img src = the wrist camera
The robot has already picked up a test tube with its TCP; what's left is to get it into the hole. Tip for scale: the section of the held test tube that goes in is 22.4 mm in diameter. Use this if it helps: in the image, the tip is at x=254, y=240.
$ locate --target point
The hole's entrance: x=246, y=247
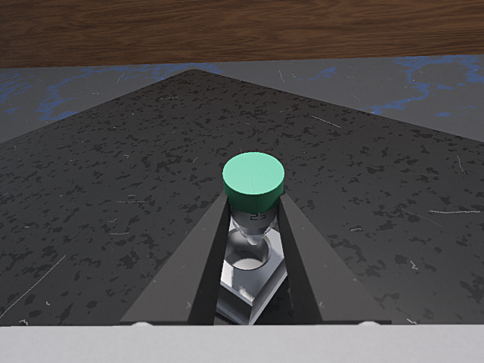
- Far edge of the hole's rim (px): x=249, y=229
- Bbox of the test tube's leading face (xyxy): [248, 236, 259, 245]
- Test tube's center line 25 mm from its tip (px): x=253, y=211
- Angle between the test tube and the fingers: 58°
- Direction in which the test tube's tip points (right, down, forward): [0.02, 0.71, 0.71]
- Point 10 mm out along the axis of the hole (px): x=248, y=237
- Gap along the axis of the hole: 6.9 mm
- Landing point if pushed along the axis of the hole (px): x=252, y=247
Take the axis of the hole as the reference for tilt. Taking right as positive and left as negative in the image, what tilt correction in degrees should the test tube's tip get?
-6°
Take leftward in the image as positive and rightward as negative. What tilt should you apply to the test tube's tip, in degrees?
6°
